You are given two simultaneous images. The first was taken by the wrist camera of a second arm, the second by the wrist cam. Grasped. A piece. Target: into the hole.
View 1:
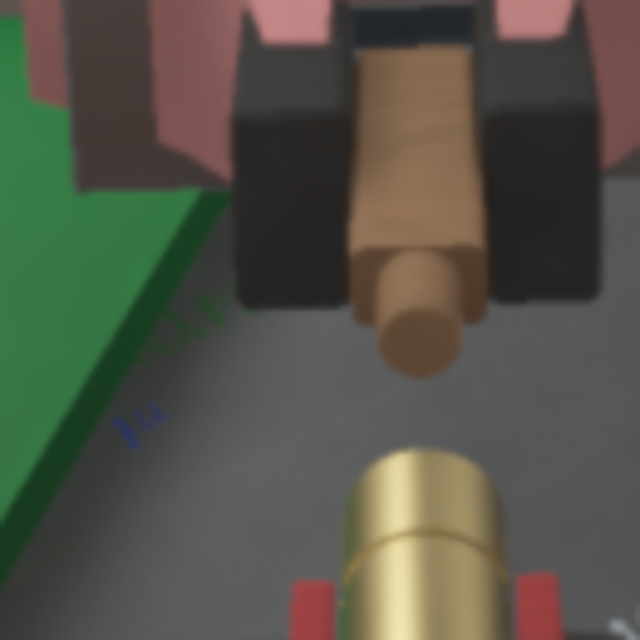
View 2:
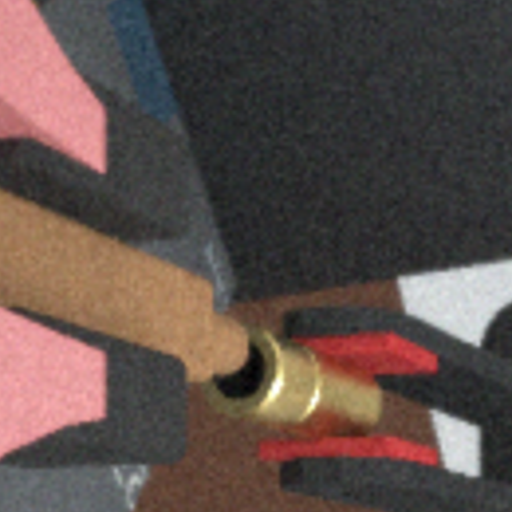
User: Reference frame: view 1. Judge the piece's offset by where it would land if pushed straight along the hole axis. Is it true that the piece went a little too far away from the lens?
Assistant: No
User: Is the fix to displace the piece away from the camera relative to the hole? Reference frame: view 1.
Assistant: Yes
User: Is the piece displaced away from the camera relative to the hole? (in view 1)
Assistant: No
